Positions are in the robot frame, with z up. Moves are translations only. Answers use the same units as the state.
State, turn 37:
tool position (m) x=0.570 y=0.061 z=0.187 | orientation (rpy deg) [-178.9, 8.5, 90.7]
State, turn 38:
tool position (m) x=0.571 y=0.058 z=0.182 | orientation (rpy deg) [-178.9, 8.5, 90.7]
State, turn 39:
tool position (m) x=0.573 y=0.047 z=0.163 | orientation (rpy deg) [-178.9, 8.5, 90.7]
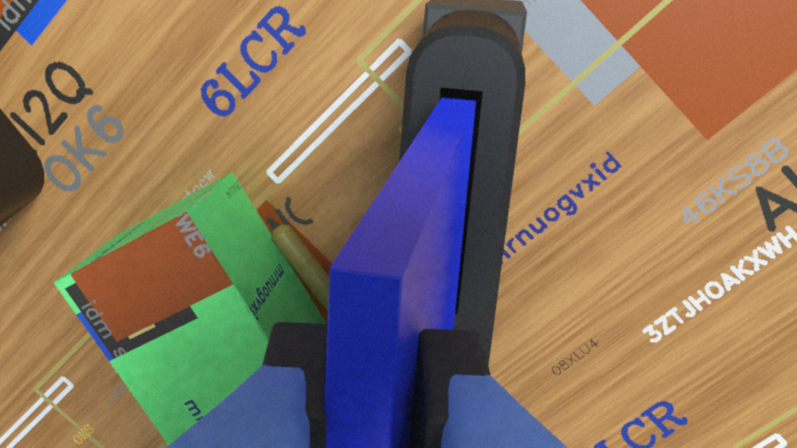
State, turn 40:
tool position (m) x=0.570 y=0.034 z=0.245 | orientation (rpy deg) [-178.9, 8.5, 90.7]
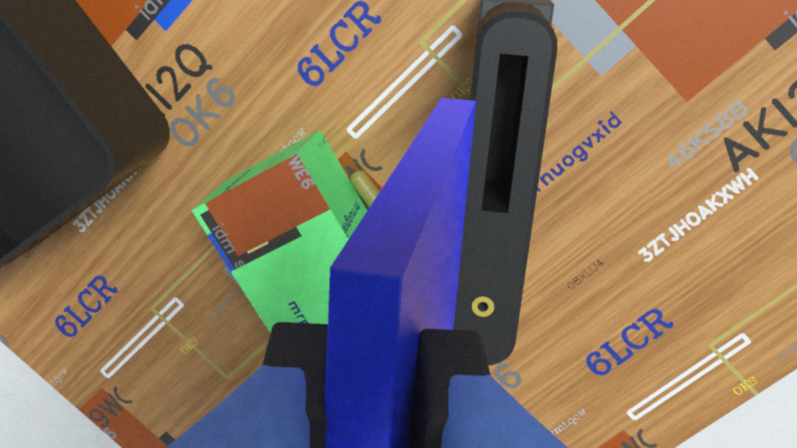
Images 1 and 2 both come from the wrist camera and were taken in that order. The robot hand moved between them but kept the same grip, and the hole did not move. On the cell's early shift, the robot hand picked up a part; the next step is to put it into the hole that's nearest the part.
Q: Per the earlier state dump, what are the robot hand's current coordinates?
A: x=0.570 y=0.034 z=0.245

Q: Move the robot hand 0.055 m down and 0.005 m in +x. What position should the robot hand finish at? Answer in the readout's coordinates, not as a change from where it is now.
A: x=0.575 y=0.034 z=0.190
